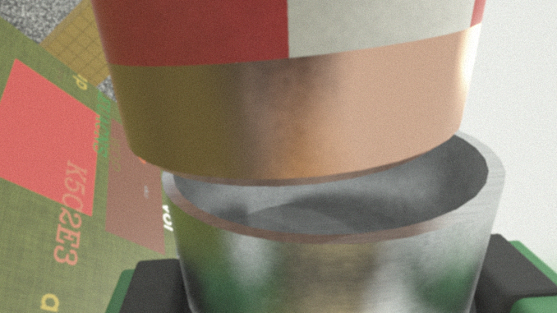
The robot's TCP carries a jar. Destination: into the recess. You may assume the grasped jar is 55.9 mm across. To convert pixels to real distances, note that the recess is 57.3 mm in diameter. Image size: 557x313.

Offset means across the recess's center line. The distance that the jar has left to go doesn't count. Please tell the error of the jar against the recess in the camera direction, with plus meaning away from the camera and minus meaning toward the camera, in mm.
-3.6 mm

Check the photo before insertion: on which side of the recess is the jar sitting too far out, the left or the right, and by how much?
The left, 6.1 mm

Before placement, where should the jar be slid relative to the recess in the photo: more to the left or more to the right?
It should be slid more to the right.

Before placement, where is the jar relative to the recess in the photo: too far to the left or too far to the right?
It's too far to the left.
